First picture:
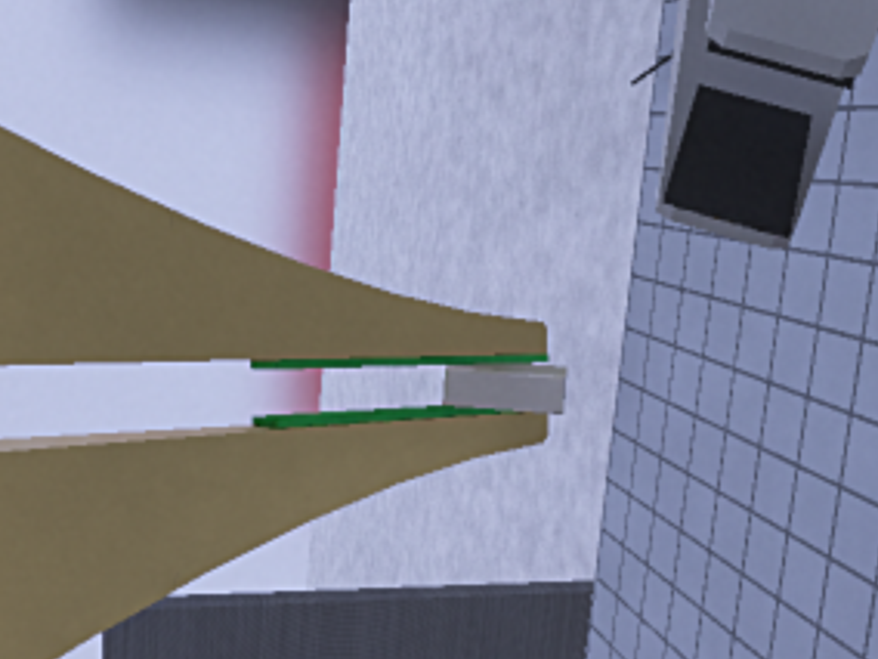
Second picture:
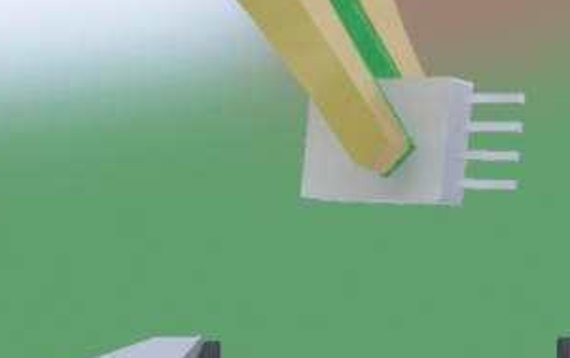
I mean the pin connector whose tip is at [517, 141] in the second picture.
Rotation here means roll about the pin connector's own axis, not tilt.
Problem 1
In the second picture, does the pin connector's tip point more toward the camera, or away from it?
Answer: Toward
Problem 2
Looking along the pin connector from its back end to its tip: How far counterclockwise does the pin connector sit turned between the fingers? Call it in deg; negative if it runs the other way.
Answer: -5
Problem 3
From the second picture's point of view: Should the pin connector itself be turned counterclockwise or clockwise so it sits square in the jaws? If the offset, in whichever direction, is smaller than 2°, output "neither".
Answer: Clockwise
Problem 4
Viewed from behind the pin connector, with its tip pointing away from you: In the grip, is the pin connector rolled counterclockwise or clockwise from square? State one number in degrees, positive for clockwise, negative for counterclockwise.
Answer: 5
